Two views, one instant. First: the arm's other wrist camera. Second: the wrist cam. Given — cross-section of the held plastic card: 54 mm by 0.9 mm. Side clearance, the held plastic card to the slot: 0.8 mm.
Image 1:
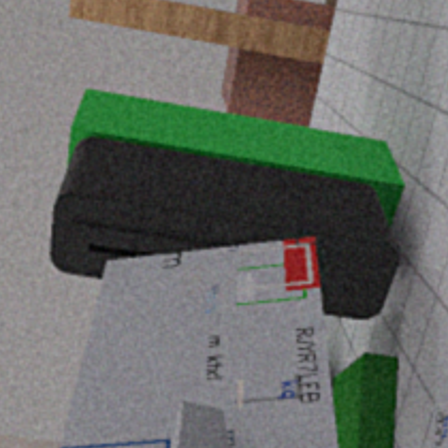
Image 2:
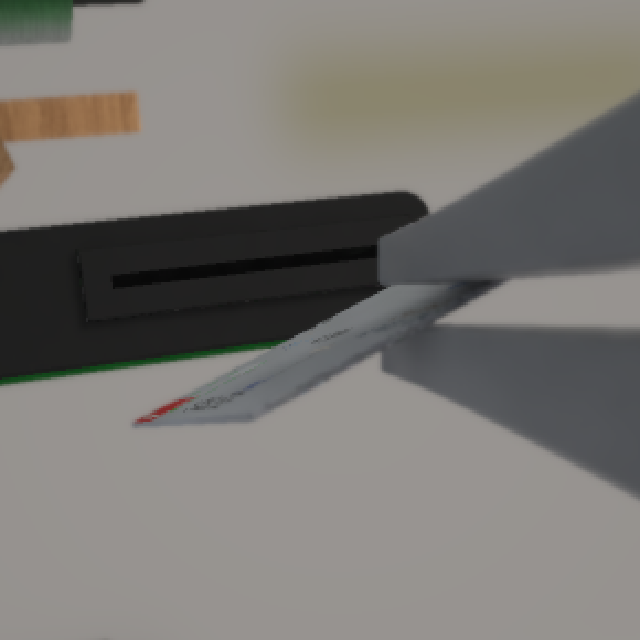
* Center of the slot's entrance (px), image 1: [183, 262]
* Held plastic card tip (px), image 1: [208, 250]
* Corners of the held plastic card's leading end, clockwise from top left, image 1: [112, 259], [308, 237], [308, 240], [113, 262]
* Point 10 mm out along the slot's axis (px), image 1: [182, 280]
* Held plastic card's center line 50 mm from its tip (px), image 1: [199, 376]
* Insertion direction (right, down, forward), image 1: [0.03, -0.58, 0.81]
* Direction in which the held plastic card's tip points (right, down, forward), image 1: [0.06, -0.62, 0.78]
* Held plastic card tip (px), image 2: [269, 352]
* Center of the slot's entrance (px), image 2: [255, 265]
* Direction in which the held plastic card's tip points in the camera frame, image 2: [-0.31, 0.07, 0.95]
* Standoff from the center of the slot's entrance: 21.0 mm
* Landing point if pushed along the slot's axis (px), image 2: [244, 354]
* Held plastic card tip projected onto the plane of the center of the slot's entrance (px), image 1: [209, 213]
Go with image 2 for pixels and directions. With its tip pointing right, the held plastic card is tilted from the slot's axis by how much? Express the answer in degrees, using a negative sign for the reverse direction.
-1
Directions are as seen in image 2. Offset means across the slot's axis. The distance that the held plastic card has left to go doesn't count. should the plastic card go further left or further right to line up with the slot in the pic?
further right
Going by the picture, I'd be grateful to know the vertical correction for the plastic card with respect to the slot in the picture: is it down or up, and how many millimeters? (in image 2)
Up, 17.3 mm
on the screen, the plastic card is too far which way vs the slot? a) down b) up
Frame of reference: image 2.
a
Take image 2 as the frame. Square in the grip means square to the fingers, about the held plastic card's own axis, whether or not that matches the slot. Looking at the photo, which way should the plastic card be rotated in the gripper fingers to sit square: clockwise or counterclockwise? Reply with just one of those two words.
clockwise
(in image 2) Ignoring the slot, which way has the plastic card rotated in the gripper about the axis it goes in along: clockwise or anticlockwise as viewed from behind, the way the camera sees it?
anticlockwise
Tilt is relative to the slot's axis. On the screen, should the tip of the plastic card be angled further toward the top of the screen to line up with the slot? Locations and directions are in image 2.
Yes
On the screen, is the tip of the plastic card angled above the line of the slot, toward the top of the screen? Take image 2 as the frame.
No
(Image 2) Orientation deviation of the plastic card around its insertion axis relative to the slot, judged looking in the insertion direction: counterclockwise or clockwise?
counterclockwise
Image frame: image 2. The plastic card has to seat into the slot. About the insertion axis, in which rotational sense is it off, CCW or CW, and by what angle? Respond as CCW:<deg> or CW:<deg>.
CCW:19
